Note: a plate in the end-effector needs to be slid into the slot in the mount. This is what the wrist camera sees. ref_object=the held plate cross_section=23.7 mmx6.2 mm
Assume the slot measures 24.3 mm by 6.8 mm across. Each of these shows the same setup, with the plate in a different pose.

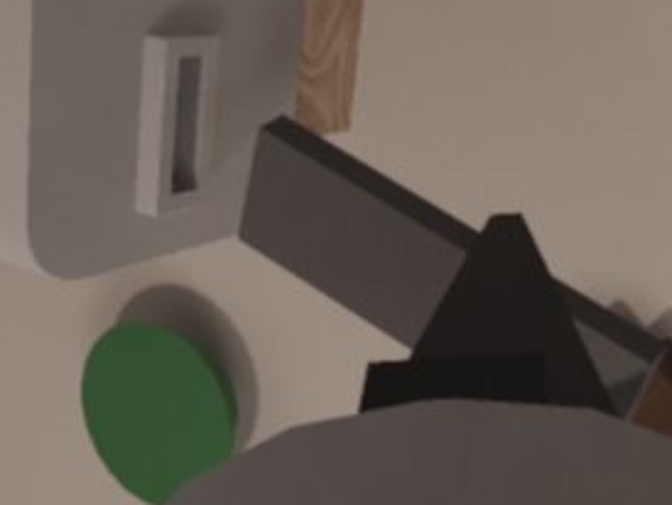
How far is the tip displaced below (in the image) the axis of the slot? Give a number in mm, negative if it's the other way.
+5.3
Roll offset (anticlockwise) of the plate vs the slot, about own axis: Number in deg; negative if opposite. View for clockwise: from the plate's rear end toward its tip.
+13.8
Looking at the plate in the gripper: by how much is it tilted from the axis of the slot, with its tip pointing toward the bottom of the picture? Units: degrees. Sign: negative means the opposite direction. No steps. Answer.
-14.4
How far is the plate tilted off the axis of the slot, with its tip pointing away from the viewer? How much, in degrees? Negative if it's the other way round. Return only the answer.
-8.8
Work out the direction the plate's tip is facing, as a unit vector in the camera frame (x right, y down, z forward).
[-0.83, -0.50, 0.25]

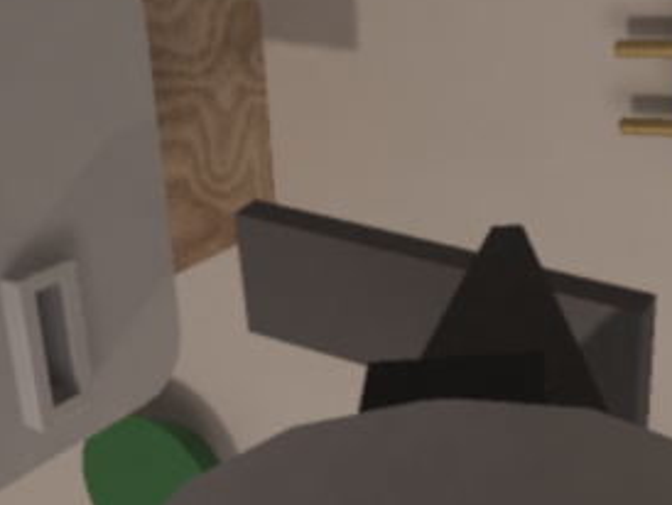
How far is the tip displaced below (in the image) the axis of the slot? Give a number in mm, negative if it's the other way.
-22.6
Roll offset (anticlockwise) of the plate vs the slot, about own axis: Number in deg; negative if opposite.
+5.9
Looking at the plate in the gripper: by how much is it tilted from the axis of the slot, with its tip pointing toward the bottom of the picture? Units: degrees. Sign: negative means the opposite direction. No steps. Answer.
-1.6
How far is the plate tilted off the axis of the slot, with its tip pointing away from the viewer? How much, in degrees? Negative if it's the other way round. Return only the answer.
-2.9
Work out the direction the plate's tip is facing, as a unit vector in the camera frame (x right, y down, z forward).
[-0.89, -0.21, 0.40]

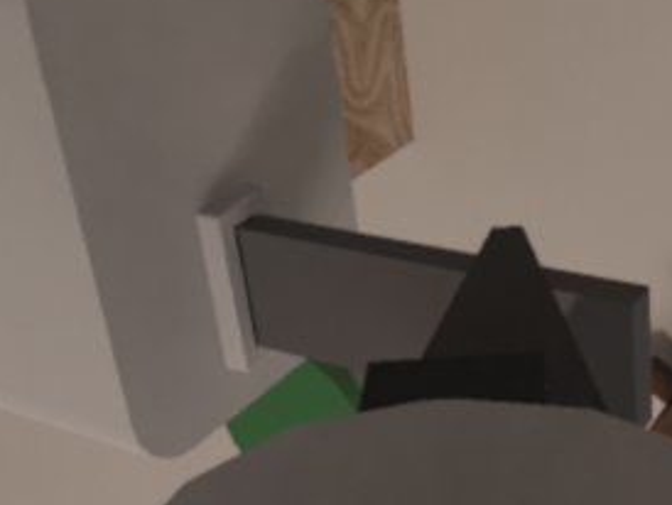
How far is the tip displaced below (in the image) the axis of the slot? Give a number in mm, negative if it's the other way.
0.0
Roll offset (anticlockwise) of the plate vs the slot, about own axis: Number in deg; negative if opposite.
0.0
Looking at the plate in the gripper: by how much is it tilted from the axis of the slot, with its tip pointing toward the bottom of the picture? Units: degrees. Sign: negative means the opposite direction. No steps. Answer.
0.0
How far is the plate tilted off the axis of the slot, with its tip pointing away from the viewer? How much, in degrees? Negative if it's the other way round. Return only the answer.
0.0
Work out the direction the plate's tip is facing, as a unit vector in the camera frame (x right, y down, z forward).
[-0.88, -0.15, 0.46]

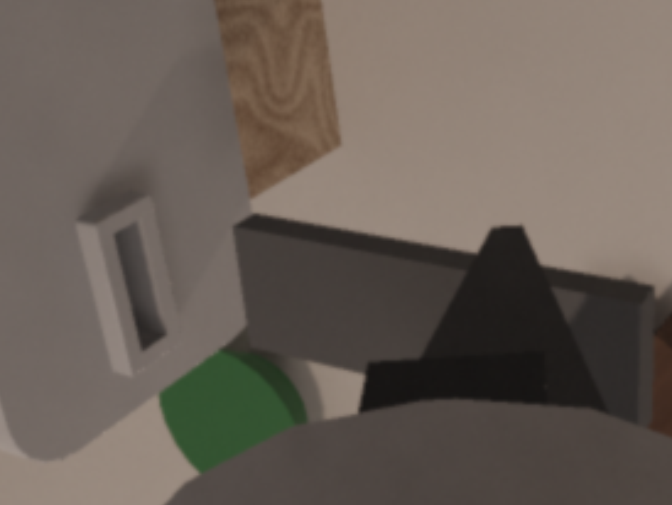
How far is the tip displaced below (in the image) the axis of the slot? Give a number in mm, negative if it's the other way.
-5.3
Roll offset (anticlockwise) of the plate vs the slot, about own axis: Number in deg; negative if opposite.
-1.7
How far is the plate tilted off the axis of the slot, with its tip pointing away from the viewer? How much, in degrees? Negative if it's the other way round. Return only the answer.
-2.6
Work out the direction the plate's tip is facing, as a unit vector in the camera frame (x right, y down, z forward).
[-0.90, -0.16, 0.42]

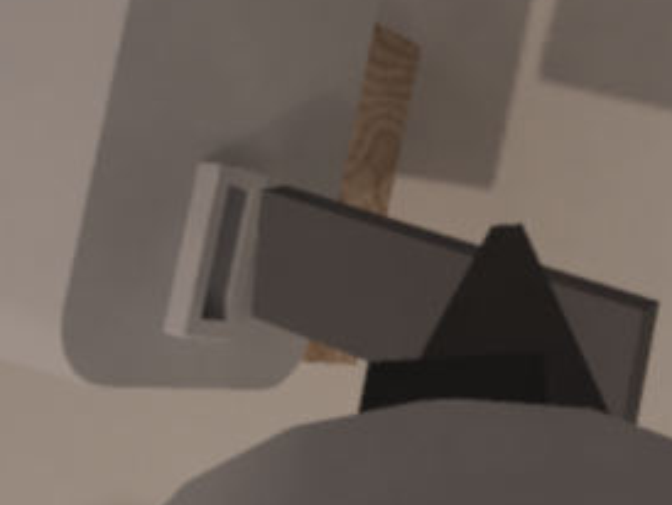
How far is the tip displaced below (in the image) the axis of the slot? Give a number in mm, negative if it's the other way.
-2.0
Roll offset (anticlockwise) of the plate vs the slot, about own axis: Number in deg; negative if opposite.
+17.9
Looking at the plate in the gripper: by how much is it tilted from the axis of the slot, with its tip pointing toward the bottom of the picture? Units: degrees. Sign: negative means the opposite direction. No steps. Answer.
-6.2
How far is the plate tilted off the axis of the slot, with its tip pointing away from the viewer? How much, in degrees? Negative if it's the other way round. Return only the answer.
+0.3
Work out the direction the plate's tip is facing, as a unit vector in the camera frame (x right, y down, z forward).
[-0.85, -0.26, 0.47]

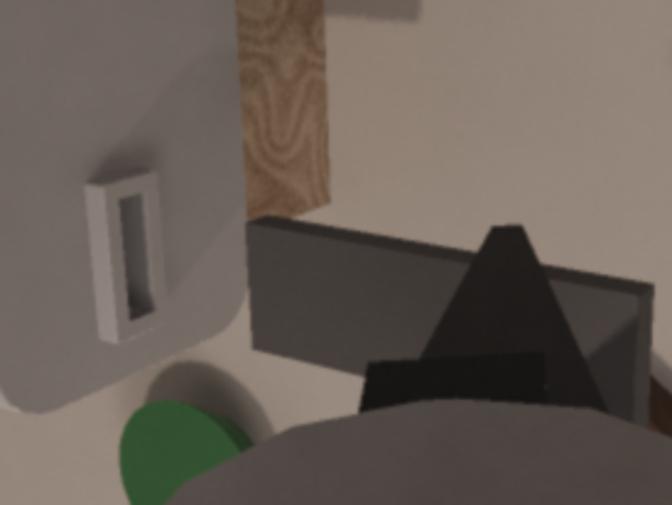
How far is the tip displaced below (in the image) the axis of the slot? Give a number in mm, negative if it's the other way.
-0.2
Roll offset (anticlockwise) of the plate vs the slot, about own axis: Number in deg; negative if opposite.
0.0
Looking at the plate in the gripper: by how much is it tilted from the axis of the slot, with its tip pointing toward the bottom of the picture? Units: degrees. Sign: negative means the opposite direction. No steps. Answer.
+0.2
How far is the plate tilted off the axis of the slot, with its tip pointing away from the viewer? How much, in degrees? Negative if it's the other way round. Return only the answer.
0.0
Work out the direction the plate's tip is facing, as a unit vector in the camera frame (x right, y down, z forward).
[-0.88, -0.15, 0.46]

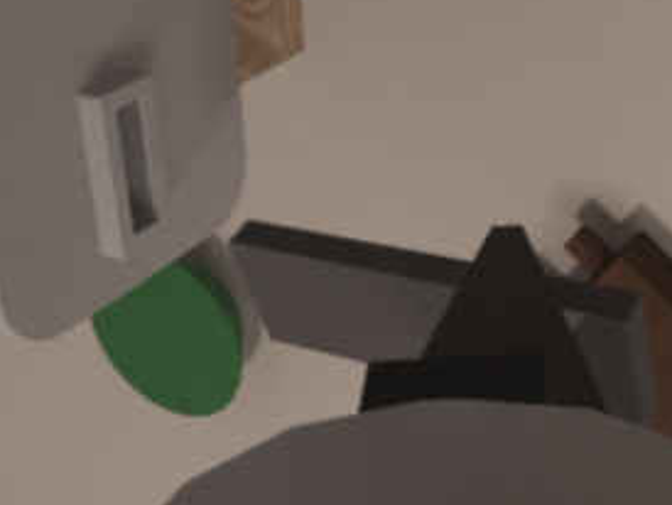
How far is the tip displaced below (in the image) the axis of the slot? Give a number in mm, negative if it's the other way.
+13.8
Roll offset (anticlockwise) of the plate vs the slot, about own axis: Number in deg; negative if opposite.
+14.7
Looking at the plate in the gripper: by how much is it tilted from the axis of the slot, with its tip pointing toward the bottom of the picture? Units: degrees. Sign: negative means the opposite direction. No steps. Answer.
+3.1
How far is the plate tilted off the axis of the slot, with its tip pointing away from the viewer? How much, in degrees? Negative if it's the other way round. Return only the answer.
+6.5
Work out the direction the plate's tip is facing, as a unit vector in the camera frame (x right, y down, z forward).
[-0.88, -0.15, 0.46]

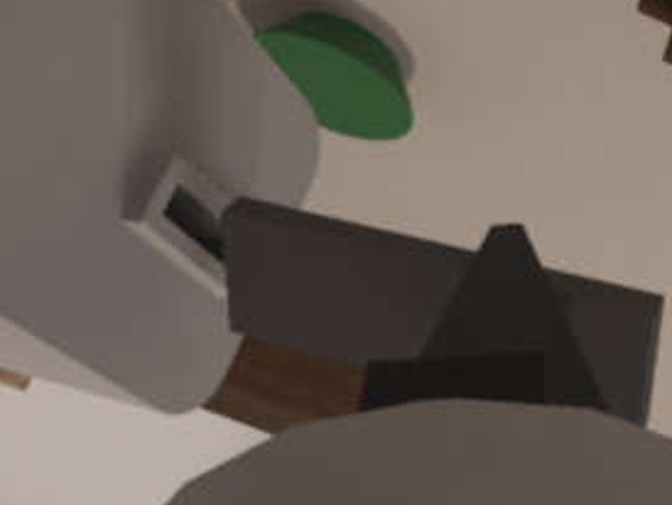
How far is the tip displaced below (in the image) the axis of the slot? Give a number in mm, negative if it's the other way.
+4.9
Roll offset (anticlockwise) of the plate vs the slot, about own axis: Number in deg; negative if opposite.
-37.2
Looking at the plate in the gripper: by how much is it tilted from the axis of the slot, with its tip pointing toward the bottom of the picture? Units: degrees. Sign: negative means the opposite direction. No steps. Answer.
-2.9
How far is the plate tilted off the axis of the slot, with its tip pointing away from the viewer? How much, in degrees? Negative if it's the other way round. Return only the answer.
-10.0
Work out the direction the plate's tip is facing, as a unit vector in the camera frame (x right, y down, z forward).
[-0.93, -0.21, 0.30]
